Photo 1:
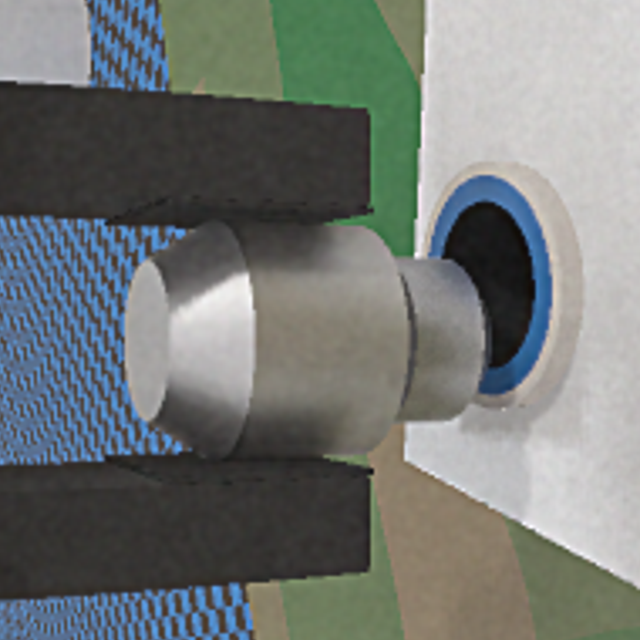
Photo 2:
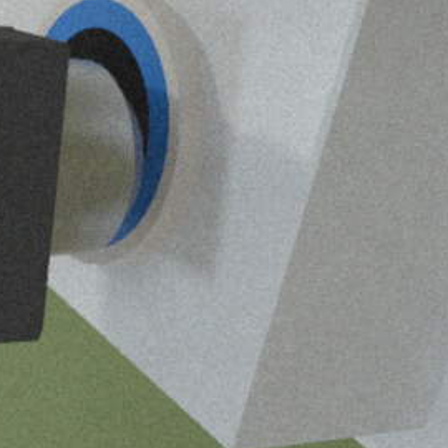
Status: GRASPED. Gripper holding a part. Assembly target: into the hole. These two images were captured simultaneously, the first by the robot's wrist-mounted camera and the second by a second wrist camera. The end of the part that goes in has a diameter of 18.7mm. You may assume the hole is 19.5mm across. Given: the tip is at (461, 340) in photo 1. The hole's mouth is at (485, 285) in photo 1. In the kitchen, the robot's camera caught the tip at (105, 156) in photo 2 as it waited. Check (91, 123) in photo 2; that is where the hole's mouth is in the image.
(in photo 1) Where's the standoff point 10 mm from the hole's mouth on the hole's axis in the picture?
(410, 288)

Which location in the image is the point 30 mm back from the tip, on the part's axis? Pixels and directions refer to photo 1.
(216, 340)

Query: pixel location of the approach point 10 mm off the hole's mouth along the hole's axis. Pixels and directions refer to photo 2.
(7, 121)

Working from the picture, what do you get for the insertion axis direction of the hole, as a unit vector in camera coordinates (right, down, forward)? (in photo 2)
[0.87, 0.01, 0.49]

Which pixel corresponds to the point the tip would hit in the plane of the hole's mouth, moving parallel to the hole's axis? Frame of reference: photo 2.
(124, 156)

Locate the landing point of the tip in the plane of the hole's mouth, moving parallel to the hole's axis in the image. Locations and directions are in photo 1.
(477, 339)

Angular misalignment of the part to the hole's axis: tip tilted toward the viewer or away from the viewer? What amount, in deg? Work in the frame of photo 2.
Toward, 3 deg

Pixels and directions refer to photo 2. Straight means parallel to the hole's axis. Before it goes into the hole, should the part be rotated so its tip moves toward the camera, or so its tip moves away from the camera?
It should be rotated so its tip moves away from the camera.

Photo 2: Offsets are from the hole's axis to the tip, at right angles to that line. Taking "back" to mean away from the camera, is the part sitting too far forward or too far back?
too far forward

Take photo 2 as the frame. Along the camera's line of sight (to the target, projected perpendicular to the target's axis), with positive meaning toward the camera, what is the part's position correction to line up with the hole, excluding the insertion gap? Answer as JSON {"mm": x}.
{"mm": -6}

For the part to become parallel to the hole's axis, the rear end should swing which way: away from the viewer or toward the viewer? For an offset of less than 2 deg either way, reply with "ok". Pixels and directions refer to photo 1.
ok
